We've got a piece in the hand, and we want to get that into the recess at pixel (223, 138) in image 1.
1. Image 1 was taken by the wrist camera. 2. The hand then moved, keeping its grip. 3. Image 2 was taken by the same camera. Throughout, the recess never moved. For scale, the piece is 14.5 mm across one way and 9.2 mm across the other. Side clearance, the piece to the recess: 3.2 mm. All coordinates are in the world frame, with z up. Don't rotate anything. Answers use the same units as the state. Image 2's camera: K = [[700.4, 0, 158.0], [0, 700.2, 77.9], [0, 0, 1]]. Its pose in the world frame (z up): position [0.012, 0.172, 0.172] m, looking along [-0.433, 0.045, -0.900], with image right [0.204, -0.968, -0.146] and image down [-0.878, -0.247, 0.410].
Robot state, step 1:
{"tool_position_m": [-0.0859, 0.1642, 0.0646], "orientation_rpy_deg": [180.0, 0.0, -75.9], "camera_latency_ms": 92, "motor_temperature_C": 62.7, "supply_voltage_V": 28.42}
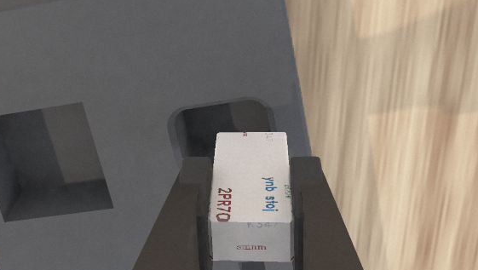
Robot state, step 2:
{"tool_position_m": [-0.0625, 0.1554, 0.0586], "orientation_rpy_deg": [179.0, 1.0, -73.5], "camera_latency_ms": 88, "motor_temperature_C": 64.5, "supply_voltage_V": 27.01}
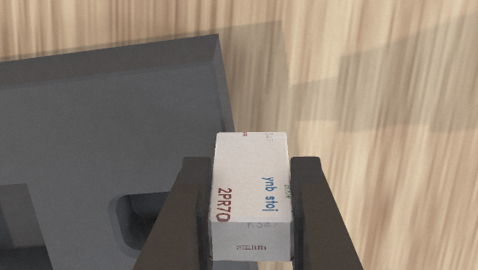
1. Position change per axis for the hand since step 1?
[0.0234, -0.0088, -0.0060]
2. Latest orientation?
[179.0, 1.0, -73.5]
